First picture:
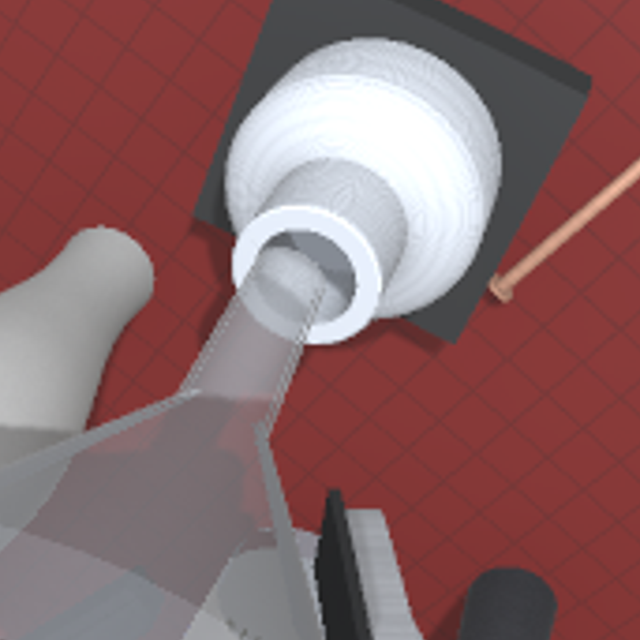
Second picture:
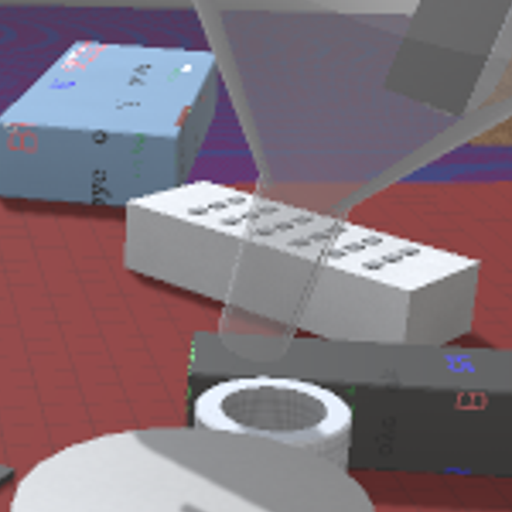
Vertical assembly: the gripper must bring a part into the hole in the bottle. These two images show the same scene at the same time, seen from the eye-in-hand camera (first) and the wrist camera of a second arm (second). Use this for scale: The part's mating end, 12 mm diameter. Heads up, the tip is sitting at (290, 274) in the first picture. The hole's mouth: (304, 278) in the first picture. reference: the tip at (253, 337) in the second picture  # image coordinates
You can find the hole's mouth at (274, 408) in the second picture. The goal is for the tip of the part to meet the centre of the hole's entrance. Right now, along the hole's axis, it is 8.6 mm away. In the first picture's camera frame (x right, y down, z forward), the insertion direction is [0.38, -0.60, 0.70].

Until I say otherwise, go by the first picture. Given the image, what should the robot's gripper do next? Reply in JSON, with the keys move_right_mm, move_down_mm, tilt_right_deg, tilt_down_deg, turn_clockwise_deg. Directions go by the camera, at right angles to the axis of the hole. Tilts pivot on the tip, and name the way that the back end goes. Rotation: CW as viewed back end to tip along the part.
{"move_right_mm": -0.1, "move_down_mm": 4.7, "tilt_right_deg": 3, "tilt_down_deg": -20, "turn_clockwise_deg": 0}
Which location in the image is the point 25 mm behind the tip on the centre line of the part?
(218, 424)
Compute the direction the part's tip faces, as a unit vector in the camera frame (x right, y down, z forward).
[0.41, -0.81, 0.42]
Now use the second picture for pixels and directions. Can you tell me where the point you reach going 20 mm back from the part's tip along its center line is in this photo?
(296, 216)
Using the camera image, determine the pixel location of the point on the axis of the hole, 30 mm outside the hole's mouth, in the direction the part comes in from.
(290, 190)
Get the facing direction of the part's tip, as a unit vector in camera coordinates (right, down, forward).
[-0.28, 0.70, 0.65]
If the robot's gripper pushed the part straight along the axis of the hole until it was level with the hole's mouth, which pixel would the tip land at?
(249, 396)
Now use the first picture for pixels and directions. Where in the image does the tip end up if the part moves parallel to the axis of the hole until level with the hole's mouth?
(307, 247)
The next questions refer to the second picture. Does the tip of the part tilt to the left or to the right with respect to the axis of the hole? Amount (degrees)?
Left, 12.8 degrees
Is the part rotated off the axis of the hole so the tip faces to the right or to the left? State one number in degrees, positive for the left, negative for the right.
+12.8
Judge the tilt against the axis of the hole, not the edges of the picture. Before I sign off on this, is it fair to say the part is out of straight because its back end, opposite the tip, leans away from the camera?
No
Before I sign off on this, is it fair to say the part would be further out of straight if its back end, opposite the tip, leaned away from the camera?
No
